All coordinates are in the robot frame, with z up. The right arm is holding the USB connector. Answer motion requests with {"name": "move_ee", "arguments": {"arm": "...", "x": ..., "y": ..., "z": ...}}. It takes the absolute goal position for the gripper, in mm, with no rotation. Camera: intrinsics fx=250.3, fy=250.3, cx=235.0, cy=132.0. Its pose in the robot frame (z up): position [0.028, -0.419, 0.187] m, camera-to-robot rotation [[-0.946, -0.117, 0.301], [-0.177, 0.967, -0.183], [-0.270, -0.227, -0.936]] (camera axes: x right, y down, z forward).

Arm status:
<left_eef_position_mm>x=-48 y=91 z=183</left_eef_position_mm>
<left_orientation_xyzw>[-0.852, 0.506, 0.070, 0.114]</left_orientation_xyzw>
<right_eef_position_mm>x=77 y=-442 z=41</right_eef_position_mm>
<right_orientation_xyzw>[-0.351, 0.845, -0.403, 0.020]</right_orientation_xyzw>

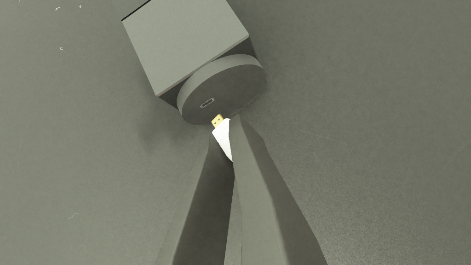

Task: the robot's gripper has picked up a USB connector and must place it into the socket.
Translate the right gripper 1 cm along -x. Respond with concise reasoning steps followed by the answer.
Now at x=77 y=-442 z=41
Move by x=-10 y=0 z=0
x: 77 - 10 = 67
y: -442 + 0 = -442
z: 41 + 0 = 41
Answer: {"name": "move_ee", "arguments": {"arm": "right", "x": 67, "y": -442, "z": 41}}
